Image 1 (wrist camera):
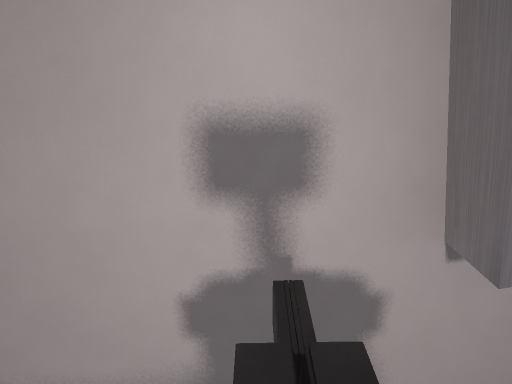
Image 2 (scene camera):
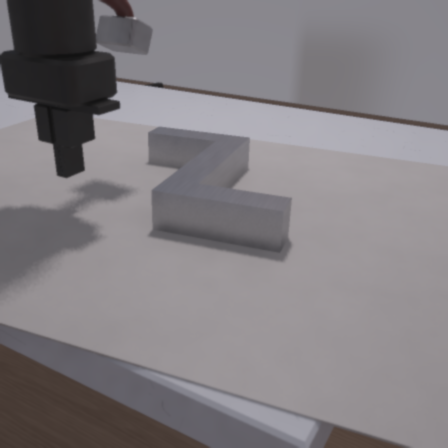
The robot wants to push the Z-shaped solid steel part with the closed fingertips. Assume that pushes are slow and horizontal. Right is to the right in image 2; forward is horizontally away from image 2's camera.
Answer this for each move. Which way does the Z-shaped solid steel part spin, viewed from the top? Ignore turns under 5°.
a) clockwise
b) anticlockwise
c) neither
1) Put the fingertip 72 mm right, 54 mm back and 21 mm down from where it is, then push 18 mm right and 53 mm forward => c
